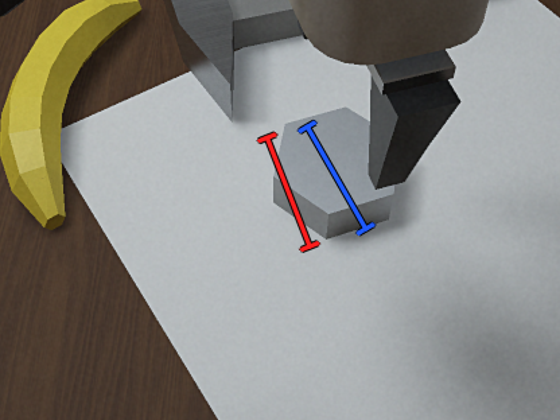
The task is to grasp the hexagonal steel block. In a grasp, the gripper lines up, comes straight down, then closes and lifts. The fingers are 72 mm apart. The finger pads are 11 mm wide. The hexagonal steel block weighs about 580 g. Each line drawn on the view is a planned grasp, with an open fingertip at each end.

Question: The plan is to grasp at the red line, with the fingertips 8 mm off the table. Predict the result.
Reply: It slips out as the fingers close.
